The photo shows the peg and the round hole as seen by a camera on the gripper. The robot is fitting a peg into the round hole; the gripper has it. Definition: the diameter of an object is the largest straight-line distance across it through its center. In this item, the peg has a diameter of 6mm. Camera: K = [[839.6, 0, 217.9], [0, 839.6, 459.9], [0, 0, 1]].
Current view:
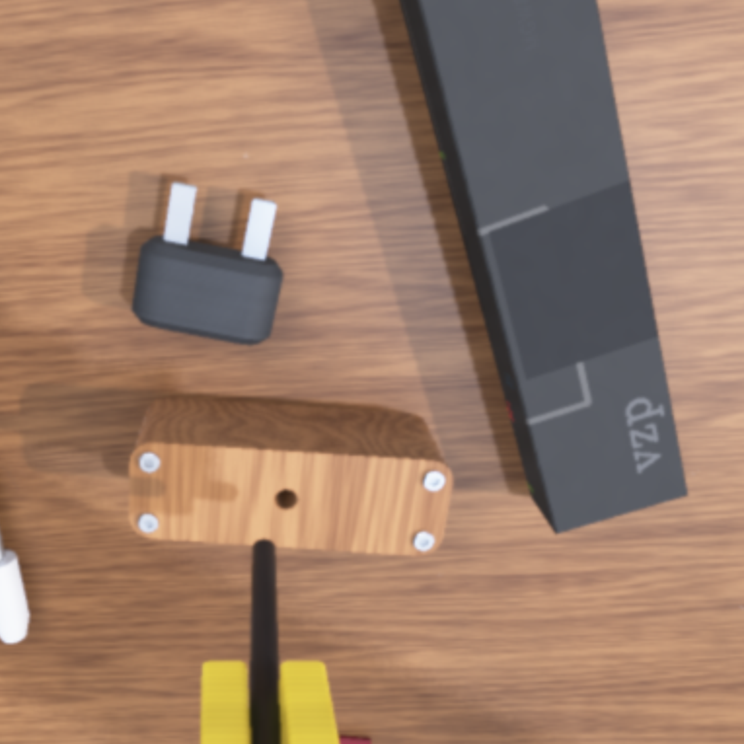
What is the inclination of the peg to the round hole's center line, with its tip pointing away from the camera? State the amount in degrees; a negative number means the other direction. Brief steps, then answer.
Tip at (263, 549)
50 mm back along its center line: (264, 682)
If it were straight, that would be at (265, 677)
The difference has a component of 4.8 px away from the camera
At about 4.15 px/mm, that's 4.8 / 4.15 = 1.2 mm
Its back end leans asin(1.2 / 50) = 1° that way, so its tip points towards the camera
Answer: -1

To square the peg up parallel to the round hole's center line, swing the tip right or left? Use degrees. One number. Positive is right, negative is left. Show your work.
Tip at (263, 549)
50 mm back along its center line: (264, 682)
If it were straight, that would be at (265, 677)
The difference has a component of 1.5 px left
At about 5.12 px/mm, that's 1.5 / 5.12 = 0.3 mm
Its back end leans asin(0.3 / 50) = 0° that way
Answer: 0

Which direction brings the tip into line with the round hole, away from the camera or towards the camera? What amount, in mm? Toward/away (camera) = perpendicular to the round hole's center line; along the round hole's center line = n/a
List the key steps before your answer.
Tip at (263, 549), round hole at (286, 499)
Gap along the axis ≈ 27.9 mm
Pushed straight in, it lands at (263, 499)
Its miss has a component of 1.6 px towards the camera
Scale that way ≈ 3.2 px/mm
Offset = 1.6 / 3.2 = 0.5 mm
Answer: away, 0.5 mm
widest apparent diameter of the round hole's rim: 22 px
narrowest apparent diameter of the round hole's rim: 20 px
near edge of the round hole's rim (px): (285, 489)
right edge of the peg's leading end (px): (275, 548)
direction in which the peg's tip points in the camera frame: [0.05, -0.43, 0.90]
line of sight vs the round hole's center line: 27°
